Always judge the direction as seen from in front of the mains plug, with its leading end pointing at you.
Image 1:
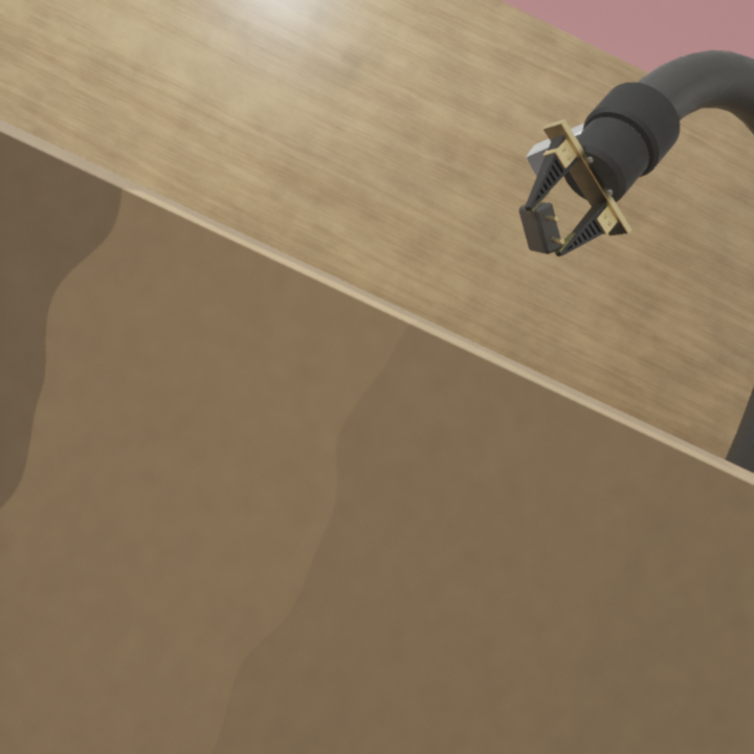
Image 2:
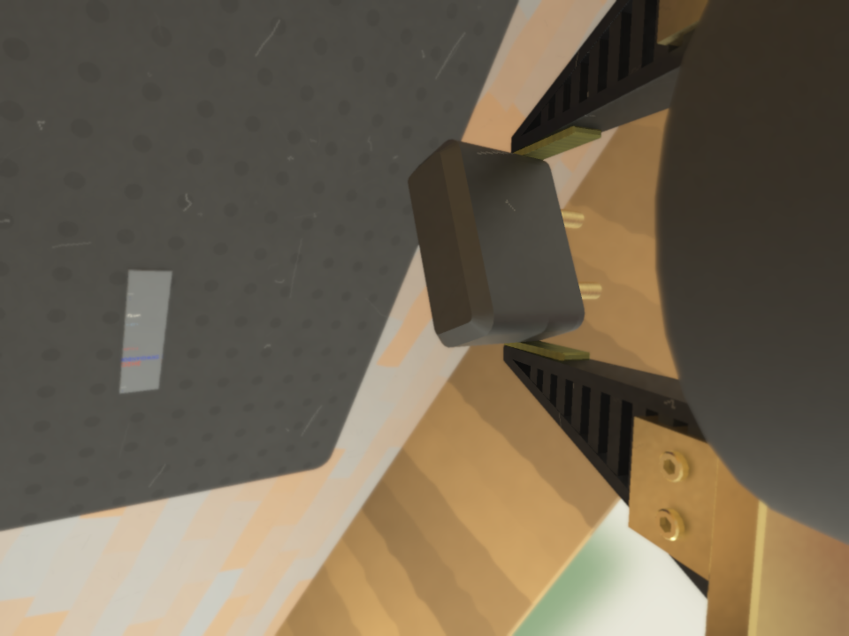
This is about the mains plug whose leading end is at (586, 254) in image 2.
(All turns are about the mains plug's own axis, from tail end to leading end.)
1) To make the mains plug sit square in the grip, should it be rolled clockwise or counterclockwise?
counterclockwise

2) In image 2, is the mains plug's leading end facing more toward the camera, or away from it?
away
